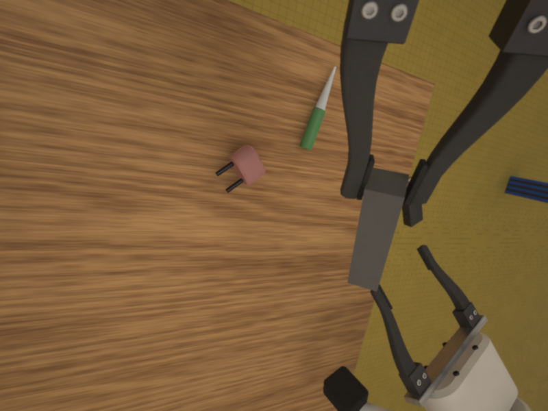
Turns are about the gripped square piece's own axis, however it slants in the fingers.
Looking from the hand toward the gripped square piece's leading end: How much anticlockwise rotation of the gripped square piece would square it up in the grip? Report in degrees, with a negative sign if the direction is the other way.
18.0
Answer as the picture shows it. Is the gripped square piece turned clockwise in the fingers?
yes
